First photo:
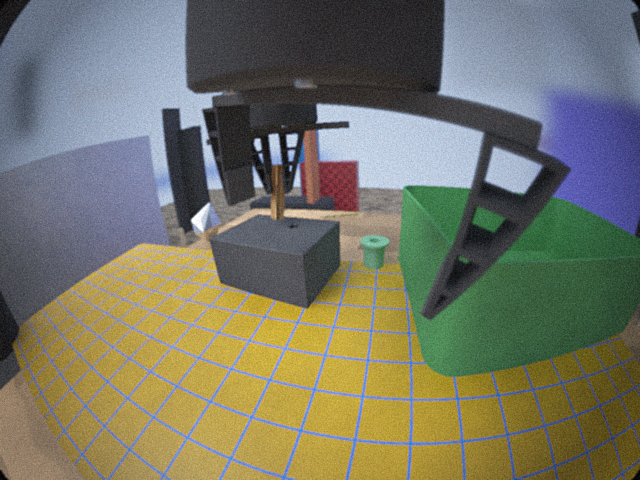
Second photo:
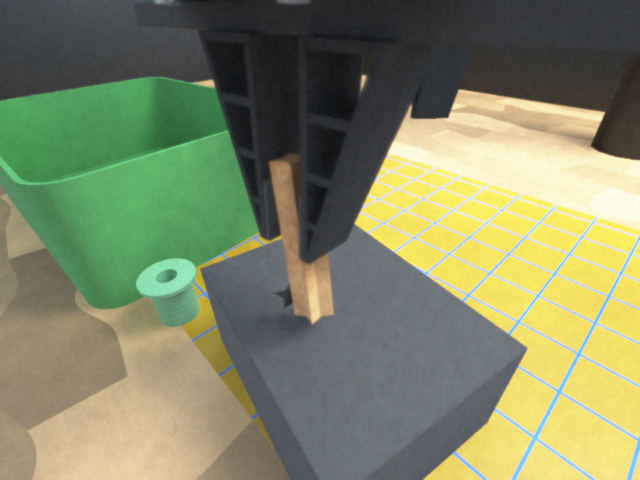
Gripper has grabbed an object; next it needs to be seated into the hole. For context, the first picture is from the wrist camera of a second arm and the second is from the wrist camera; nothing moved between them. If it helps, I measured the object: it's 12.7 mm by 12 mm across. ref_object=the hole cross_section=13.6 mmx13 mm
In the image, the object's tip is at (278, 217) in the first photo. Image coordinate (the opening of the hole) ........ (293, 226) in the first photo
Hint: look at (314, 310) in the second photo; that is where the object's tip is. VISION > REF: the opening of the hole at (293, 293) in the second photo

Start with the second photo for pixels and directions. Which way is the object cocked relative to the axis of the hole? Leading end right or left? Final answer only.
right
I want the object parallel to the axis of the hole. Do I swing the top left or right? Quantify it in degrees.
4 deg right
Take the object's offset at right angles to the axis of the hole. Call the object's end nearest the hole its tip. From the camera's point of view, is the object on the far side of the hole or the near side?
The near side
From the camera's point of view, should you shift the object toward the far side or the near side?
The far side
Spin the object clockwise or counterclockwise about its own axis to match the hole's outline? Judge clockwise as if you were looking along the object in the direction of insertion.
clockwise
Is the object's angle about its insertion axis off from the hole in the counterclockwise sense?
Yes.
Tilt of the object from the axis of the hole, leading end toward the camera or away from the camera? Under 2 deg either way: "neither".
toward
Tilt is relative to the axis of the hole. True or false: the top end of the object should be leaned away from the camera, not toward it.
False
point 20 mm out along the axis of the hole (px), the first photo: (291, 204)
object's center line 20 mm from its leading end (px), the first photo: (278, 197)
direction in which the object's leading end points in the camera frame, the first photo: [-0.09, 0.89, 0.46]
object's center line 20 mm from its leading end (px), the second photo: (307, 257)
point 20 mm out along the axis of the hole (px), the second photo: (289, 250)
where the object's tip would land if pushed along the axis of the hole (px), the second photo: (315, 323)
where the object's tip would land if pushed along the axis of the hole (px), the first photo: (278, 224)
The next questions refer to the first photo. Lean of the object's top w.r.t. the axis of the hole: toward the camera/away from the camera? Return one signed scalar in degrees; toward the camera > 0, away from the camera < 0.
5
